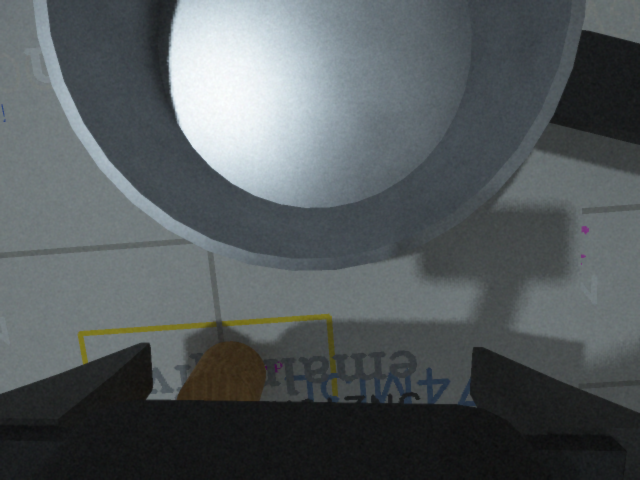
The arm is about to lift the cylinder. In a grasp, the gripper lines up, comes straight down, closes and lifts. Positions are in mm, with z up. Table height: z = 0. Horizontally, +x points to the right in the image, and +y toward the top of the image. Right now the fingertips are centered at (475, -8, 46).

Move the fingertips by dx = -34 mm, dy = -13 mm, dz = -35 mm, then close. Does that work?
Yes

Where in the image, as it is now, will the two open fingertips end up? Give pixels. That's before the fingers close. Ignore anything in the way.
(103, 355) and (357, 359)

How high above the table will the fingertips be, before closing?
12 mm

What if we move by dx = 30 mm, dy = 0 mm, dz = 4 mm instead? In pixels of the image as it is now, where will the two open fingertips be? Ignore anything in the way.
(242, 372) and (574, 377)
